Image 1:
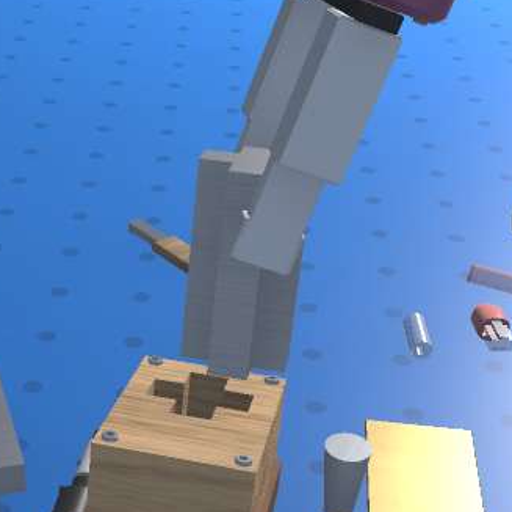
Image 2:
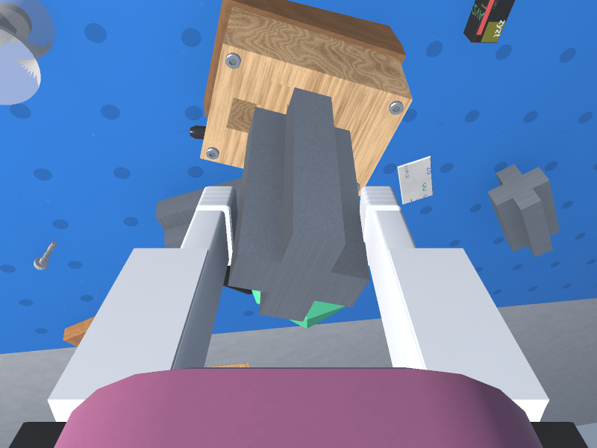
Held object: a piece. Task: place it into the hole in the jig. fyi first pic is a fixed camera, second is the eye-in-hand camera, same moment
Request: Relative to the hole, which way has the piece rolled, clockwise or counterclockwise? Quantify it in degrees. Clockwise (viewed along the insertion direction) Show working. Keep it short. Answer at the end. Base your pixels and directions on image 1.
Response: Across its leading end, its midline runs from (183, 349) to (286, 365)
Matched to the hole, that would run from (184, 348) to (286, 365)
So it's rolled about 1° counterclockwise
=> Counterclockwise, 1 degree
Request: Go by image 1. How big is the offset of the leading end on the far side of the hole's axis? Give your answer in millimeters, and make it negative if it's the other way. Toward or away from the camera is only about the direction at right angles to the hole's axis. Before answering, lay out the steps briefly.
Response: Image 1: leading end at (234, 357), hole at (200, 394)
Image 2: leading end at (298, 133), hole at (273, 124)
Let g be the gap along the axis, d the offset away from image 1's camera, and s the offset to the right in image 1
s ≈ 11.8 mm
In image 1 it looks 15.8 mm out along the axis: 0.91 g + 0.42 d - 0.01 s = 15.8
In image 2 it looks 10.5 mm across the axis (right is positive): -1.0 d + 0.07 s = 10.5
Solving: g = 22.0 mm, d = -9.7 mm
=> -9.7
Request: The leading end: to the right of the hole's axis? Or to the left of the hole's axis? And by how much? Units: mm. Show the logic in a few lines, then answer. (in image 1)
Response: Leading end at (234, 357), hole at (200, 394)
Gap along the axis ≈ 21.9 mm
Pushed straight in, it lands at (228, 408)
Its miss has a component of 29.9 px right
Scale that way ≈ 2.54 px/mm
Offset = 29.9 / 2.54 = 11.8 mm
=> Right, 11.8 mm
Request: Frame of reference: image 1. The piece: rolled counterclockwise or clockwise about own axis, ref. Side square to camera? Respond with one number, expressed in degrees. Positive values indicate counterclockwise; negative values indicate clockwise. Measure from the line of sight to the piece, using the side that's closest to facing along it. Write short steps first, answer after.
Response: Across its leading end, its midline runs from (183, 349) to (286, 365)
Square to the camera, that would run from (183, 351) to (286, 363)
So it's rolled about 6° clockwise
=> -6
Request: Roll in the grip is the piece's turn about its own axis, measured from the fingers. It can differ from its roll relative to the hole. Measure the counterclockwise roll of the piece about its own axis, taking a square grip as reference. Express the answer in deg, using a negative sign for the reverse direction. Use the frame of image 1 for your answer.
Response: -17
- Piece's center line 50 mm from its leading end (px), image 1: (249, 232)
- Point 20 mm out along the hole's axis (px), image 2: (271, 150)
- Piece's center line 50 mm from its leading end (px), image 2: (298, 219)
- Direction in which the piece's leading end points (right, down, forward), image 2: [0.00, -0.71, 0.70]
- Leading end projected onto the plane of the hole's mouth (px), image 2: (298, 105)
